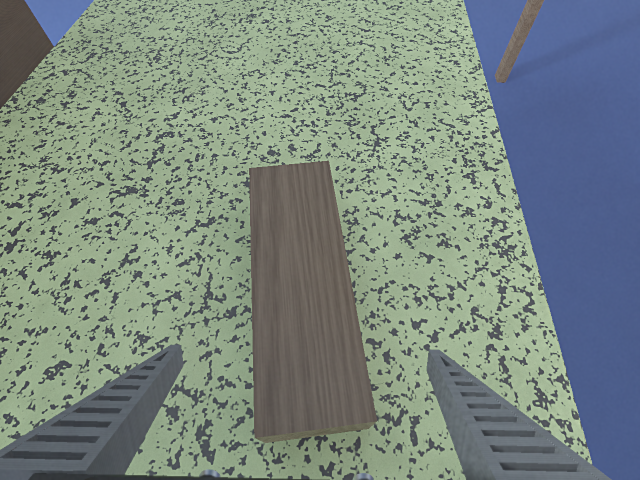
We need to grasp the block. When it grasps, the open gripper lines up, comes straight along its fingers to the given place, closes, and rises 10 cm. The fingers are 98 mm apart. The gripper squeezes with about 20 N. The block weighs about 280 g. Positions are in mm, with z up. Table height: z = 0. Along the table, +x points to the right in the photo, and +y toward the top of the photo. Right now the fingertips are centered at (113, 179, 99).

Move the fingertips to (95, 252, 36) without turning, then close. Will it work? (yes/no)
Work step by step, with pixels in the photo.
Open fingertips: (209, 268) and (358, 270)
Their height above the table: 36 mm
Way in: clear.
The fingers overlap it by 14 mm from their tips.
Width at the pads: 64 mm
Once gripped, the pads press on it about 10° from head-on.
Weight: about 280 g
Center of mass: (301, 282)
The pads can hold that.
Answer: yes
